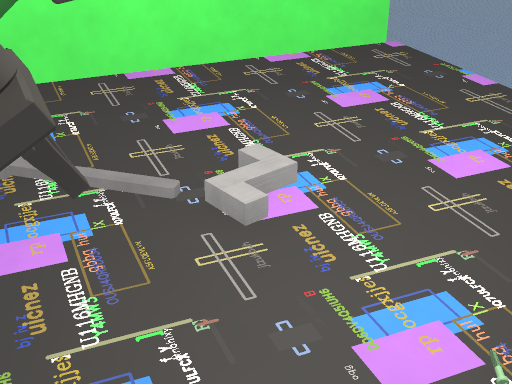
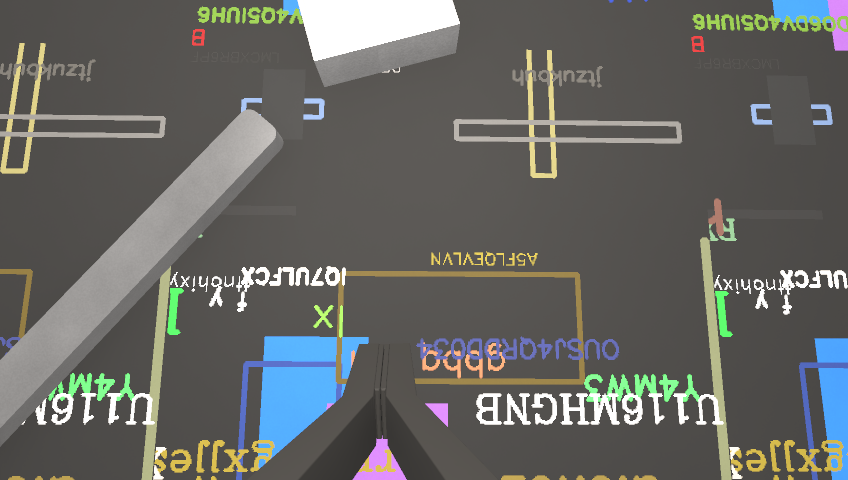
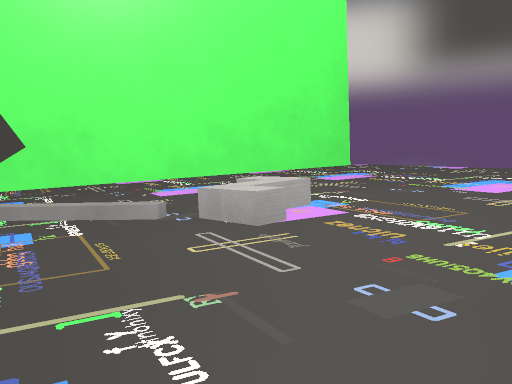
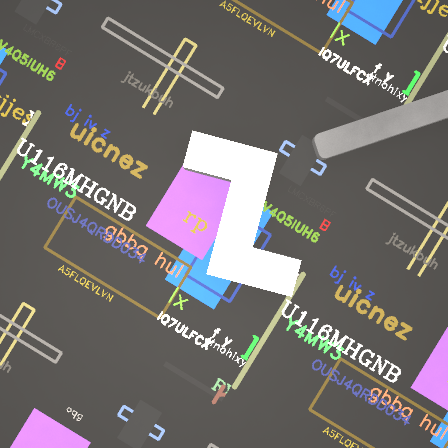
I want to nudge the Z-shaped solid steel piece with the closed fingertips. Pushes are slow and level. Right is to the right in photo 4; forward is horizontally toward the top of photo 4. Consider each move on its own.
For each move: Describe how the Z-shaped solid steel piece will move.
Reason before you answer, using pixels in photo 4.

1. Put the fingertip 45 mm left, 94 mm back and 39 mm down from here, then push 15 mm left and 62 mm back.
Center of mass: (241, 214)
Path: (263, 114) to (244, 196)
Looking along the push, its line passes 1 mm right of the center of mass.
That leaves almost no lever to turn it.
Answer: It slides along with almost no turn.

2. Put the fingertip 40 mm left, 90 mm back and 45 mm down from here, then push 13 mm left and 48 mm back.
Center of mass: (241, 214)
Path: (269, 111) to (252, 174)
Looking along the push, its line passes 1 mm left of the center of mass.
That leaves almost no lever to turn it.
Answer: It slides along with almost no turn.
